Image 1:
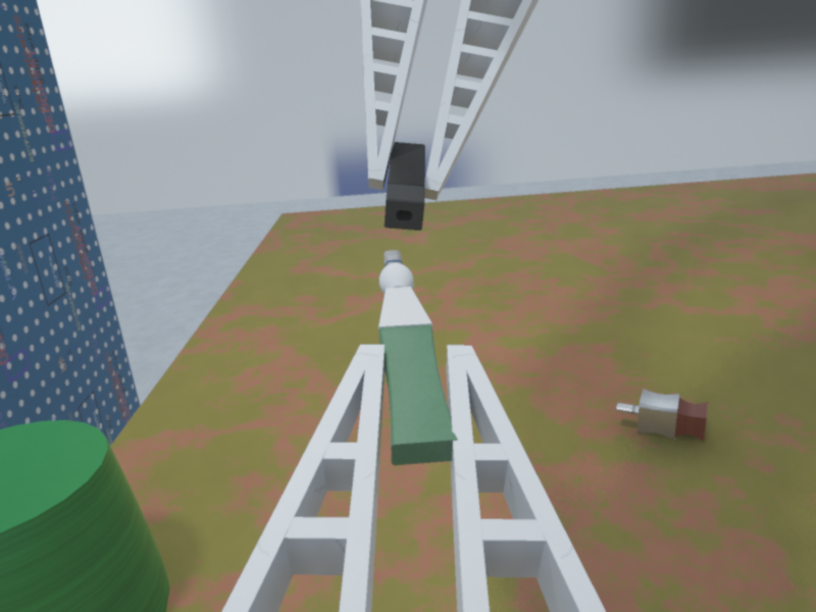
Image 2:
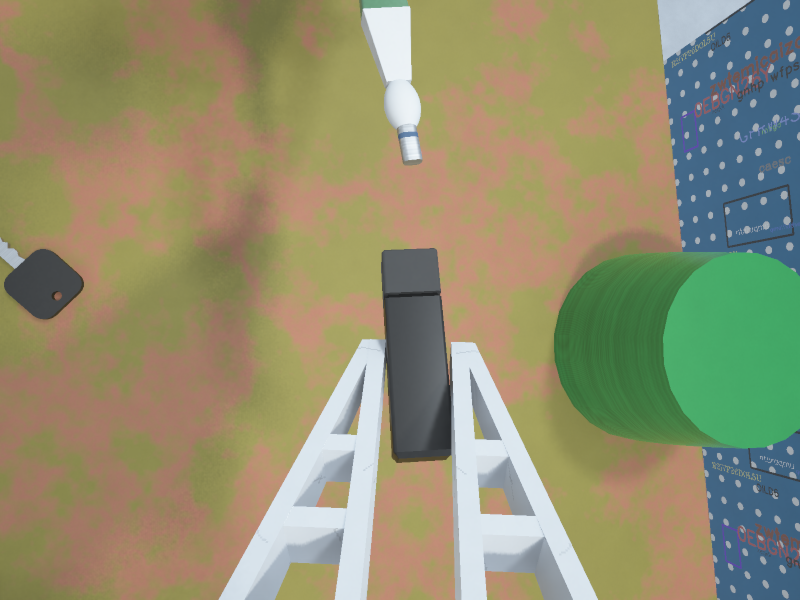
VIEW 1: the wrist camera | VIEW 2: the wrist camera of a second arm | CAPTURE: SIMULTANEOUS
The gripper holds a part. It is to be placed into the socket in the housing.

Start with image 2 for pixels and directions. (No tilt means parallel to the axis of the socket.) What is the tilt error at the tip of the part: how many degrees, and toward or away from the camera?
8.1° away from the camera
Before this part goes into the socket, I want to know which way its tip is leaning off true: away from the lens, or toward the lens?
Away from the lens
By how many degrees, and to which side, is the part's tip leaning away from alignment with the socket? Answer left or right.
5.6 degrees, right
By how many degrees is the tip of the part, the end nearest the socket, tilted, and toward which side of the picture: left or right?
5.6° to the right
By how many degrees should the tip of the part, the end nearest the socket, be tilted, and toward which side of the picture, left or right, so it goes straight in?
5.6° to the left
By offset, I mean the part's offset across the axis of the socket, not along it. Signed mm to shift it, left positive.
2.5 mm
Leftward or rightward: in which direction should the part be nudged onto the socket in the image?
Leftward
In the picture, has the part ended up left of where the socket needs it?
No
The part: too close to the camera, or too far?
Too close
